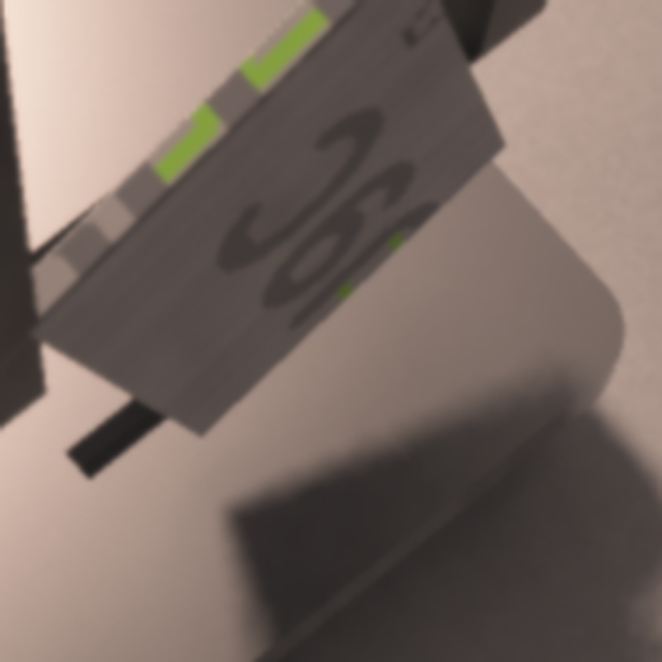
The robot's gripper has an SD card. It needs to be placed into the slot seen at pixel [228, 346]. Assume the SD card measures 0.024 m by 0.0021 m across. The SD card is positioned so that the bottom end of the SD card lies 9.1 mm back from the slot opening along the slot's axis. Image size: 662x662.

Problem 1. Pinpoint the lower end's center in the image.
x=340, y=281

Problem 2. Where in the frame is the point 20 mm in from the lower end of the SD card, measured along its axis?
x=262, y=196

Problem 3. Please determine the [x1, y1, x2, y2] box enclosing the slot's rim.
[63, 214, 391, 481]

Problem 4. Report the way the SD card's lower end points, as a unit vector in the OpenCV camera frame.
[0.22, -0.06, 0.97]

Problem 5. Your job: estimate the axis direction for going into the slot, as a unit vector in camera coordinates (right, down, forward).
[-0.02, 0.16, 0.99]

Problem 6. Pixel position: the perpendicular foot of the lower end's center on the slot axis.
x=228, y=282

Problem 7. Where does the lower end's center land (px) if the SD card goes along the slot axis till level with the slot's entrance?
x=334, y=346

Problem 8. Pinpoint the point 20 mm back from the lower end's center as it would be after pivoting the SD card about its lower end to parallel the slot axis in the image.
x=357, y=106

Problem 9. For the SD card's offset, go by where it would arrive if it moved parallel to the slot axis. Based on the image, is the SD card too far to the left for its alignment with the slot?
No

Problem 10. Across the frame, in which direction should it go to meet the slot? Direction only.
left

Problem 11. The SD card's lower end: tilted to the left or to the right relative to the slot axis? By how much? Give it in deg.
13° right

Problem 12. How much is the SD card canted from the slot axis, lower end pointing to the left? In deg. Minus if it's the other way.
-13

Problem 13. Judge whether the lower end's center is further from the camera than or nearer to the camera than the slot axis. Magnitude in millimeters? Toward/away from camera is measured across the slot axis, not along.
0 mm

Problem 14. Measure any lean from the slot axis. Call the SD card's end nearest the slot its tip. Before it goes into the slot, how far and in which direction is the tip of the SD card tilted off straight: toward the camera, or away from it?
13° away from the camera

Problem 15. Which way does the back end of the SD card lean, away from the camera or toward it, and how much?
Toward the camera, 13 degrees.
